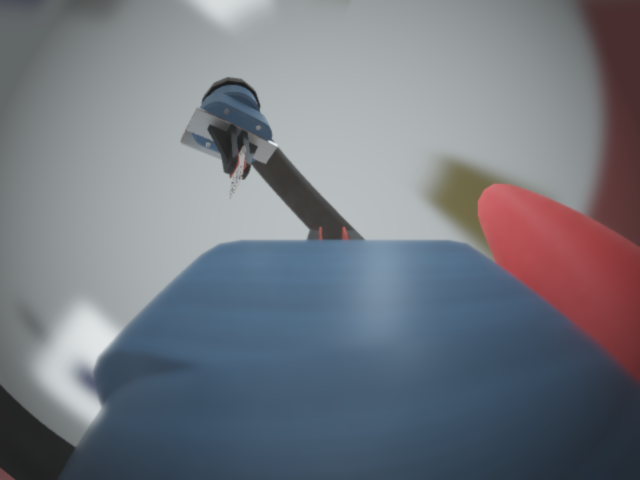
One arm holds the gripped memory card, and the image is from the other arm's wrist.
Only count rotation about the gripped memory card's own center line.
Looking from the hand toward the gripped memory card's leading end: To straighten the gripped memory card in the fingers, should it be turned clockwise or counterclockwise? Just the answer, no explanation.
Counterclockwise

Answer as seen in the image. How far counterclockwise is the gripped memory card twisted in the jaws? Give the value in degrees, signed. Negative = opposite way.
+8.8

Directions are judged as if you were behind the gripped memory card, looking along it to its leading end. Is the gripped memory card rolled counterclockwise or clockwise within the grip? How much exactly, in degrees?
Clockwise, 8.8 degrees
